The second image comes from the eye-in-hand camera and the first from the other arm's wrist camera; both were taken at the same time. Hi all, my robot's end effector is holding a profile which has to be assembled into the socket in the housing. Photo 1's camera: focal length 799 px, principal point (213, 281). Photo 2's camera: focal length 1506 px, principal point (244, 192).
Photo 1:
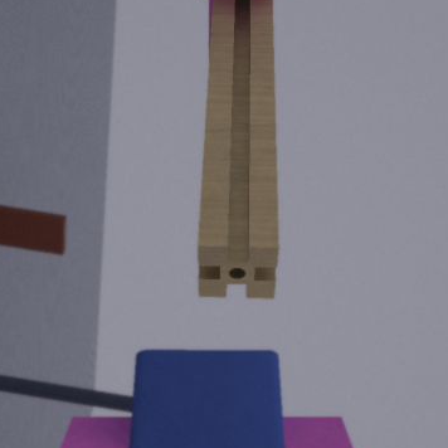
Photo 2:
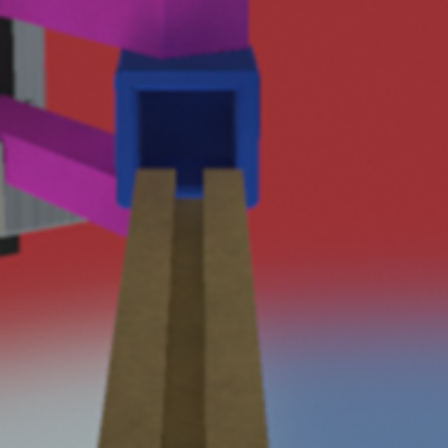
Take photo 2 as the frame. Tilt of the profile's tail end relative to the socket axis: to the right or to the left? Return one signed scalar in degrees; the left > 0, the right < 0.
1
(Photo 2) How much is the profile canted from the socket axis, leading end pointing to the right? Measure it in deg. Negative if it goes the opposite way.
1
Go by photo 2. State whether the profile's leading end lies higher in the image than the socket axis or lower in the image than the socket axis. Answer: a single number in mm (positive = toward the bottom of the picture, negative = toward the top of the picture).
5.7
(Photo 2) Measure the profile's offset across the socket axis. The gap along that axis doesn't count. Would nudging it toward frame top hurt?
No
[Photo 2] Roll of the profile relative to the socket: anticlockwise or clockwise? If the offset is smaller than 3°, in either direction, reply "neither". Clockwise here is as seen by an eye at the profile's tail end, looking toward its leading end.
neither
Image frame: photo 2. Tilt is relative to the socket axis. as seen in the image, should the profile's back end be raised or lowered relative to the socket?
it should be raised.
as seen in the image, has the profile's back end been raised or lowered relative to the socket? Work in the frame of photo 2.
it's been lowered.
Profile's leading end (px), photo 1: (237, 273)
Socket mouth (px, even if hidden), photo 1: (207, 387)
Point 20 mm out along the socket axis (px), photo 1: (207, 296)
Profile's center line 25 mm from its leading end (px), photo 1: (239, 182)
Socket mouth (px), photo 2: (187, 139)
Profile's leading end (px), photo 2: (189, 220)
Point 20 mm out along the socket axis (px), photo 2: (188, 171)
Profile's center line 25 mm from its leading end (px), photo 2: (188, 282)
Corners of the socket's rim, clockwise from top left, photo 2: (137, 90), (237, 90), (237, 187), (138, 188)
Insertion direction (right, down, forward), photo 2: [-0.04, -0.26, 0.96]
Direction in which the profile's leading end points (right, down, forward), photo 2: [-0.03, -0.30, 0.95]
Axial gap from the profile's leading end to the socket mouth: 25.8 mm
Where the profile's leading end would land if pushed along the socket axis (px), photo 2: (188, 174)
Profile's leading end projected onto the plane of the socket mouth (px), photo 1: (240, 388)
